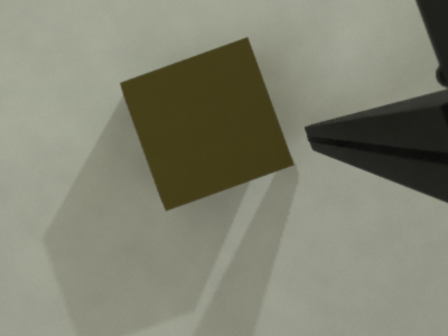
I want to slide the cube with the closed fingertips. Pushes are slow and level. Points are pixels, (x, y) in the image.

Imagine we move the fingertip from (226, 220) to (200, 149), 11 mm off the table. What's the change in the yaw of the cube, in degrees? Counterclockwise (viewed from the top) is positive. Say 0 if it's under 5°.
0
